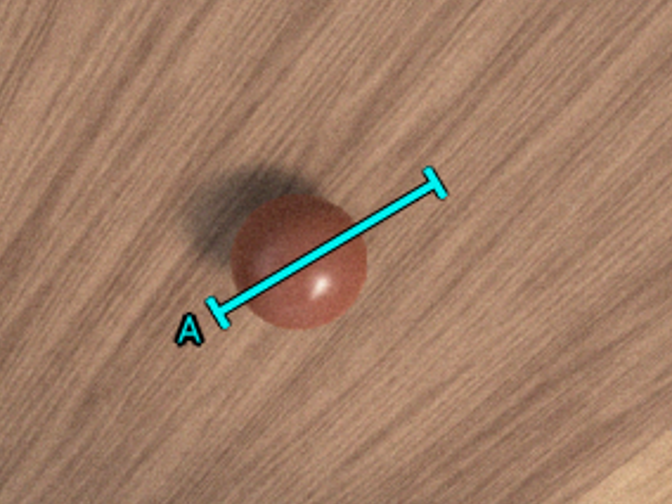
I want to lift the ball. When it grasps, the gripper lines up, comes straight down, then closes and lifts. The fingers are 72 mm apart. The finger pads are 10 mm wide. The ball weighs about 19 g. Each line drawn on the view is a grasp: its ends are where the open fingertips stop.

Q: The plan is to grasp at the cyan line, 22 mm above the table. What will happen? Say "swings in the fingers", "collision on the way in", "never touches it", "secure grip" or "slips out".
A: secure grip
